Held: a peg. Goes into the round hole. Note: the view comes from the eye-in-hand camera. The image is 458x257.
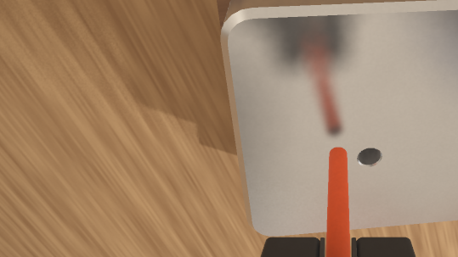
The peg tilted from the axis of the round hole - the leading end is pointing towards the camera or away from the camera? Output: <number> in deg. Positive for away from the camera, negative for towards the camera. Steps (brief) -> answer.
If it were straight, the peg would be seen about 44° from end-on
It's seen about 35° from end-on
Its rear end leans 44 - 35 = 9° towards the camera, so its leading end points away from the camera
=> 9

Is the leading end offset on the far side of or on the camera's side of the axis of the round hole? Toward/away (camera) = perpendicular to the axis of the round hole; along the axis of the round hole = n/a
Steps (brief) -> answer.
Leading end at [338, 153], round hole at [369, 157]
Gap along the axis ≈ 4.0 mm
Pushed straight in, it lands at [336, 142]
Its miss has a component of 21.0 px towards the camera
Scale that way ≈ 2.8 px/mm
Offset = 21.0 / 2.8 = 7.5 mm
=> camera's side

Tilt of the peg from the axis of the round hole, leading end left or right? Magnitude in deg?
right, 4 degrees

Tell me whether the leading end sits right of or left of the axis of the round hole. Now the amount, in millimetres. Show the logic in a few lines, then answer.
Leading end at [338, 153], round hole at [369, 157]
Gap along the axis ≈ 4.0 mm
Pushed straight in, it lands at [336, 142]
Its miss has a component of 29.6 px left
Scale that way ≈ 3.74 px/mm
Offset = 29.6 / 3.74 = 7.9 mm
=> left, 7.9 mm
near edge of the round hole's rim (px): [368, 149]
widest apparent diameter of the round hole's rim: 23 px
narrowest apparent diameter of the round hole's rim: 17 px
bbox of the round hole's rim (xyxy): [358, 148, 380, 165]
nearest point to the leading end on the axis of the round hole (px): [372, 168]
